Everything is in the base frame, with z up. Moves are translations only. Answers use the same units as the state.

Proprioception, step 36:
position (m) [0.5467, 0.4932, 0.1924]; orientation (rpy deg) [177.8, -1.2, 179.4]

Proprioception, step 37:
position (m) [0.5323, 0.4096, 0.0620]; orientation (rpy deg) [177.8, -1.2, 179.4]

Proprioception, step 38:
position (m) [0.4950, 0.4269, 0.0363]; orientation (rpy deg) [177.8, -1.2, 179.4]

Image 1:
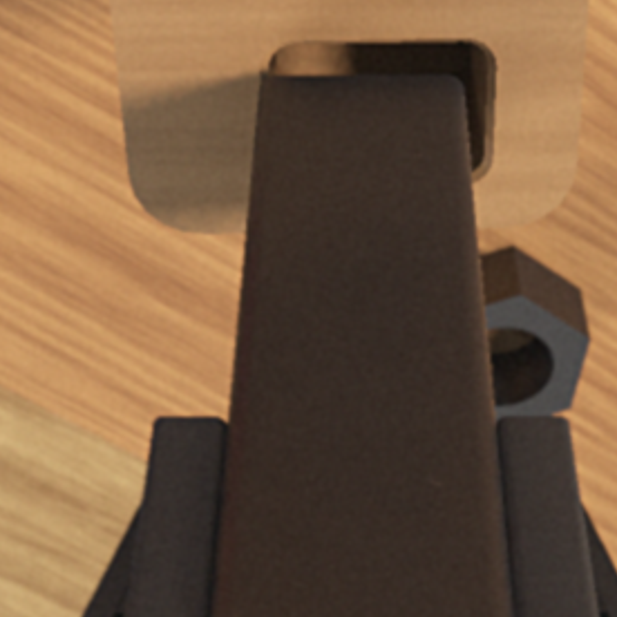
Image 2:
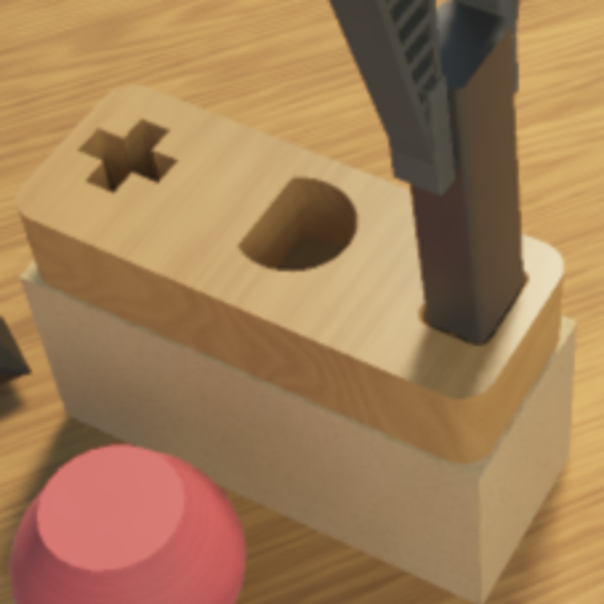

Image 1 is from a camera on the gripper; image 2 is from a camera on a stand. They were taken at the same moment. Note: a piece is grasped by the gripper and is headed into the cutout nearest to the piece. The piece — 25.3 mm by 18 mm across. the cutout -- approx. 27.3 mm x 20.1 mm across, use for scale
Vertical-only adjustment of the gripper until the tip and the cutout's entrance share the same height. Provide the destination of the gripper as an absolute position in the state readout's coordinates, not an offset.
[0.4950, 0.4269, 0.0340]
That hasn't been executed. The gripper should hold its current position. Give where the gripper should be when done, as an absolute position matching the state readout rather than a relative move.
[0.4950, 0.4269, 0.0363]
